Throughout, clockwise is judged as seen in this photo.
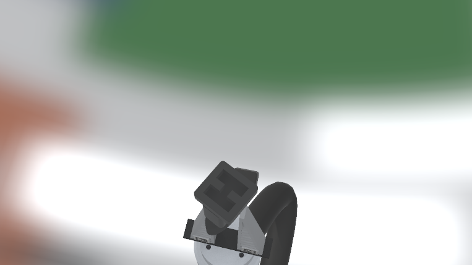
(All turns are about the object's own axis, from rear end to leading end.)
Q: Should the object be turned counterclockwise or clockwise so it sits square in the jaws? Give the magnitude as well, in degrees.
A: counterclockwise, 26°
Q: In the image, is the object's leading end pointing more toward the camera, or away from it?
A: toward
